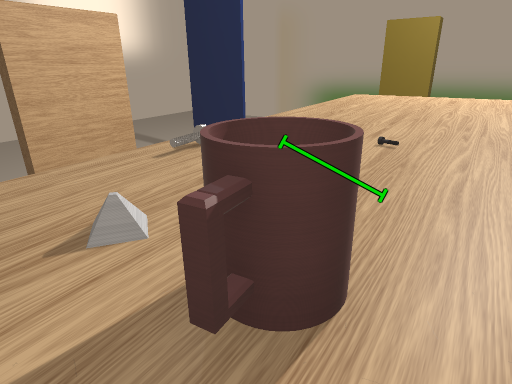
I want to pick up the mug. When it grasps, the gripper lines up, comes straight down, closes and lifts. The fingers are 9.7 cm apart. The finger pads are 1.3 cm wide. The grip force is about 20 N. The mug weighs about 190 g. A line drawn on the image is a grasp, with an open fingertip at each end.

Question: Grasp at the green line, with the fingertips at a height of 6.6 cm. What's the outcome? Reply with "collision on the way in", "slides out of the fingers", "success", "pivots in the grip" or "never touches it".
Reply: success
